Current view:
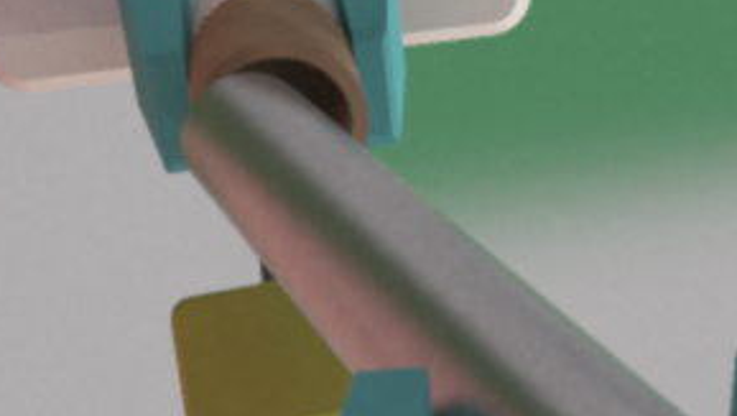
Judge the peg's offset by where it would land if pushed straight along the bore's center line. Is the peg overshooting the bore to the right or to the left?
left
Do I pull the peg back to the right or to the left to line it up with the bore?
right
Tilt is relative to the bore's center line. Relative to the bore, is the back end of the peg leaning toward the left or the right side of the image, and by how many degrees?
Toward the right side, 15 degrees
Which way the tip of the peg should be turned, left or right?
It should be turned to the right.
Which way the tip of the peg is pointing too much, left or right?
It points too much to the left.
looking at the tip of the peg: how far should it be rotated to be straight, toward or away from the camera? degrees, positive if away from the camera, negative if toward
-2°
